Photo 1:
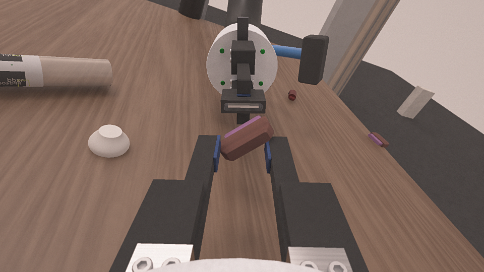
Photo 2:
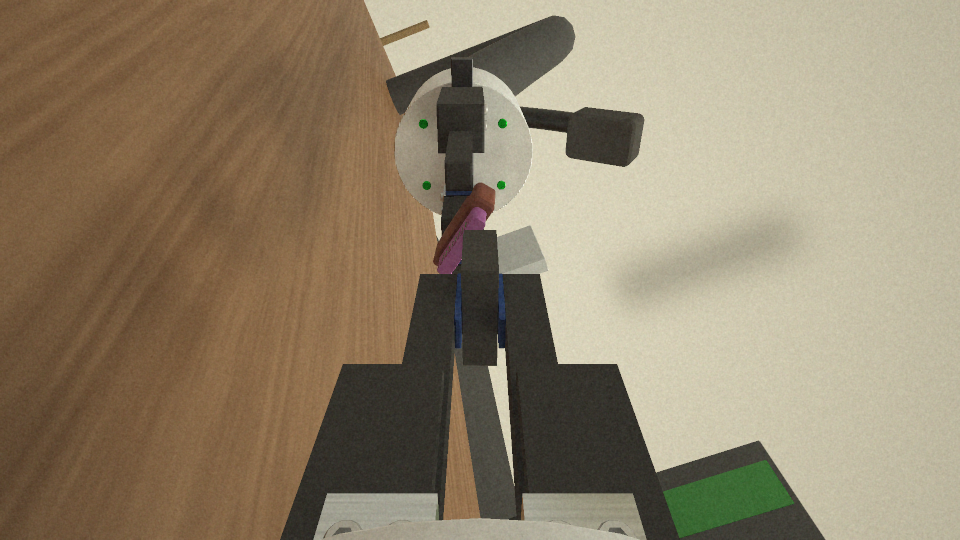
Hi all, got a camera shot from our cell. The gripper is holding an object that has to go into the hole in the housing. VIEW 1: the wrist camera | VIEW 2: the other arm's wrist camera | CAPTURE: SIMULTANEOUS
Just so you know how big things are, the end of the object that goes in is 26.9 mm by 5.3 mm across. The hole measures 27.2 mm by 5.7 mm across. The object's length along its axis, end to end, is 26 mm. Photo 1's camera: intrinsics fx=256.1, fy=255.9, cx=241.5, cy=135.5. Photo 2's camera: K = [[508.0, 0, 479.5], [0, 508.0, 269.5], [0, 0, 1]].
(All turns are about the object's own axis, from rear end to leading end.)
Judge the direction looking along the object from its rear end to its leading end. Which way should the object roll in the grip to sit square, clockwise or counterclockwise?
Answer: clockwise
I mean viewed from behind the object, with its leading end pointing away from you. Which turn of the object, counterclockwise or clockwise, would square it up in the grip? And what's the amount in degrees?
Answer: clockwise, 31.3°
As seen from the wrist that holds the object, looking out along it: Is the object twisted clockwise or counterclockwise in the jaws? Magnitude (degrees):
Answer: counterclockwise, 31.3°
